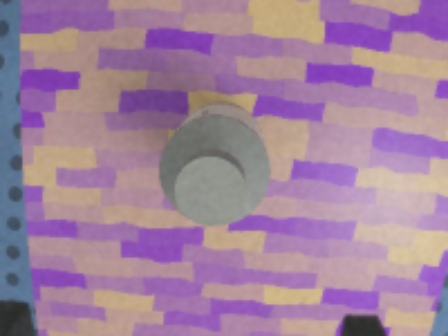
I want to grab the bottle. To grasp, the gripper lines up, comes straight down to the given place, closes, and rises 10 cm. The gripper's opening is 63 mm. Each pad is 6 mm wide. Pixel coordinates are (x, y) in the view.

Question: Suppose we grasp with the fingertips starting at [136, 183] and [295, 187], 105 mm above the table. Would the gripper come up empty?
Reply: No.
